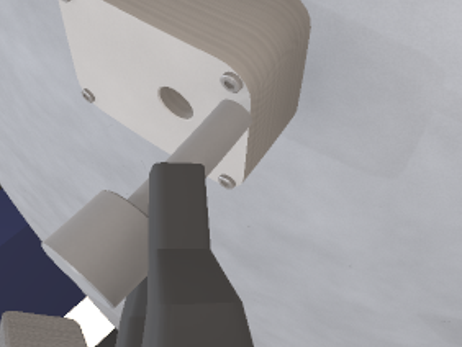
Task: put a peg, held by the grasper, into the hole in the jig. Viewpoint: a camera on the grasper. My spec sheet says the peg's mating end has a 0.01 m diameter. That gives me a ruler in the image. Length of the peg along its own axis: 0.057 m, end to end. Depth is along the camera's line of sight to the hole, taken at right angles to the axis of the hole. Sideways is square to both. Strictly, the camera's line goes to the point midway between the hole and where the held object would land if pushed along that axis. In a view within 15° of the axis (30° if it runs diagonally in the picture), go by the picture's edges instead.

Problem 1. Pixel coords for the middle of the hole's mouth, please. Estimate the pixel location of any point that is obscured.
(175, 104)
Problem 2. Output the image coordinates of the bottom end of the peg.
(235, 113)
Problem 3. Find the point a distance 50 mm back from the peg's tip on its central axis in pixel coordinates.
(98, 256)
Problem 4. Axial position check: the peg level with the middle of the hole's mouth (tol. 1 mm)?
no
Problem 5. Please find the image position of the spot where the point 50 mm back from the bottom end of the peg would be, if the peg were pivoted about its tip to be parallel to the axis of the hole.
(97, 254)
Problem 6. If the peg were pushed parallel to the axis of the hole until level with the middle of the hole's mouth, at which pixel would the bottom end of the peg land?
(241, 106)
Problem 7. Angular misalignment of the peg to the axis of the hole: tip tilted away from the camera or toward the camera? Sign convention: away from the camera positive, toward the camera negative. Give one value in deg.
-1
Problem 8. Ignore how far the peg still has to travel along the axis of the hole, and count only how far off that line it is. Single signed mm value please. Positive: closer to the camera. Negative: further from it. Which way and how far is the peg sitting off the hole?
23.7
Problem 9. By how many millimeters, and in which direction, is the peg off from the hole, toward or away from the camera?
23.7 mm toward the camera
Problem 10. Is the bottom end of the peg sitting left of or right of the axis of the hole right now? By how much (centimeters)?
right, 1.41 cm
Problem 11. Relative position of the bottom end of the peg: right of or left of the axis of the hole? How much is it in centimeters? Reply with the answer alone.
right, 1.41 cm
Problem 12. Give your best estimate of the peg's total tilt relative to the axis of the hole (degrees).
1 degree
